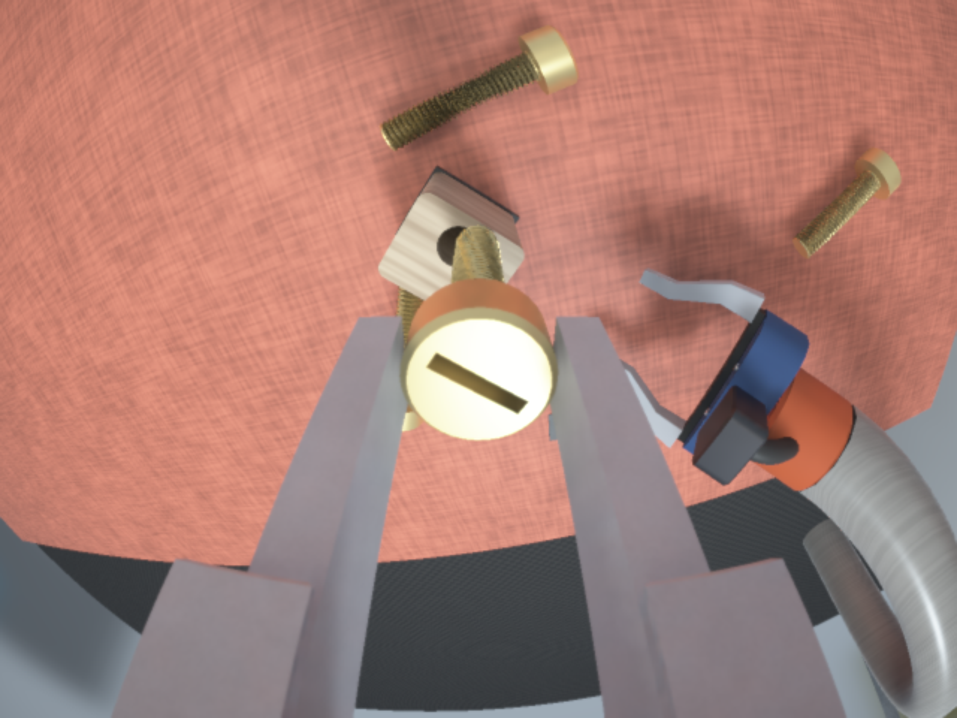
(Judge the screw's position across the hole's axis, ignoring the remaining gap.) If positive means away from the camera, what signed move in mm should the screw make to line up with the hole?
+4 mm
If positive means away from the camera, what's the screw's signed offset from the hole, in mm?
-4 mm
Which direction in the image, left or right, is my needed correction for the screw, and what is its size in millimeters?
Left, 9 mm
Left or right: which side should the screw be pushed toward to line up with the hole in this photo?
left
